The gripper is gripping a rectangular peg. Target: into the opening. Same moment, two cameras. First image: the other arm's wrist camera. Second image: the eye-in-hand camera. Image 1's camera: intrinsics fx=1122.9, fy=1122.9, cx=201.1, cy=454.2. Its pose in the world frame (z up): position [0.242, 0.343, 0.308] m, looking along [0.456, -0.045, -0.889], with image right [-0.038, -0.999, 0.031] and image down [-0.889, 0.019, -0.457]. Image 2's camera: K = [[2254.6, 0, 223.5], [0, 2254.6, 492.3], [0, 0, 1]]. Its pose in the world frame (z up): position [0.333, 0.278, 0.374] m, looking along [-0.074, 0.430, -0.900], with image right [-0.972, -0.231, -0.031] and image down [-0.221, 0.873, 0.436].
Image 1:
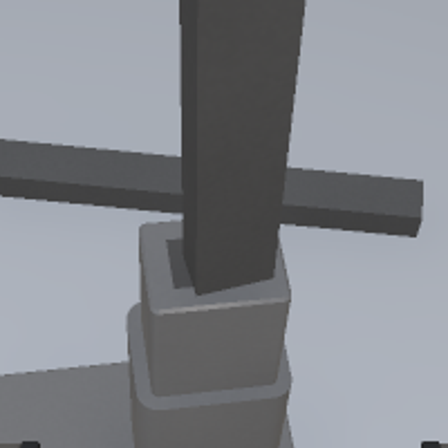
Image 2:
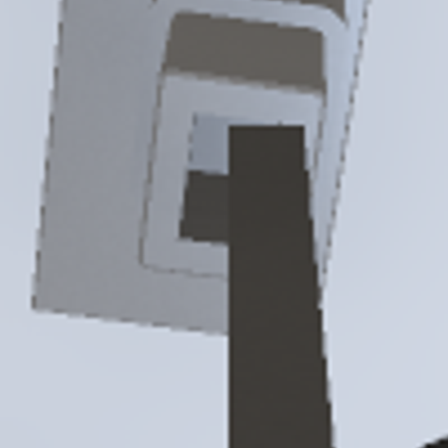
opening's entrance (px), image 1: [214, 259]
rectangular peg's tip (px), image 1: [228, 266]
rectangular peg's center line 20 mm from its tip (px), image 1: [233, 153]
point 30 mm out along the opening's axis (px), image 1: [226, 69]
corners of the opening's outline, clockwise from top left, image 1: [166, 240], [253, 231], [263, 280], [173, 289]
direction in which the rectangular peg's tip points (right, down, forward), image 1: [-0.01, 0.42, 0.91]
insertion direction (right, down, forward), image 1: [-0.03, 0.46, 0.89]
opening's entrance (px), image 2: [230, 182]
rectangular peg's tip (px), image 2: [265, 180]
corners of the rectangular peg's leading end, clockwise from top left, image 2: [227, 124], [303, 124], [301, 236], [227, 236]
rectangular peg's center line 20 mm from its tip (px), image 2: [269, 276]
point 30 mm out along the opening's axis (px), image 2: [218, 318]
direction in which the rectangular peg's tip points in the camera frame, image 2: [0.00, -0.47, 0.89]
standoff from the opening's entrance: 2 mm
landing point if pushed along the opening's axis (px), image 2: [265, 173]
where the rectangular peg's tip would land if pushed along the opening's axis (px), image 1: [227, 277]

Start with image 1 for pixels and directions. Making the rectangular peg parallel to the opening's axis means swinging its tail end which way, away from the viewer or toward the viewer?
away

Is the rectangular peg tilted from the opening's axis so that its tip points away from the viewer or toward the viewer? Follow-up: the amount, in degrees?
2° away

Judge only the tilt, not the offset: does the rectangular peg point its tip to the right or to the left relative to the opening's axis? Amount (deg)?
1° right

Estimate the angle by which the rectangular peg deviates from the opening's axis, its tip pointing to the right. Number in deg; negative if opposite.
1

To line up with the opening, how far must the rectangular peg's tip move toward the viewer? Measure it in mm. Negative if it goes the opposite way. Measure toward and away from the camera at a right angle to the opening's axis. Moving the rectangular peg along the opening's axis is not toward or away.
-2

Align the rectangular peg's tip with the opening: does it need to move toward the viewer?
no

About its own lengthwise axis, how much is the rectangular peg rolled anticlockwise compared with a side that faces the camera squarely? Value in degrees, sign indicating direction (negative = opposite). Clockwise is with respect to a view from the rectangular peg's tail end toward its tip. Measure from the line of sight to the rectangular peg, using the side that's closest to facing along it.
18

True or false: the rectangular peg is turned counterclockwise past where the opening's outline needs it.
True

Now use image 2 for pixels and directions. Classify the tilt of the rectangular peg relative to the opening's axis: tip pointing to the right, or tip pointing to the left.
left

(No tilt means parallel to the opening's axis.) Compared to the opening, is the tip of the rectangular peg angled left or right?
Left.
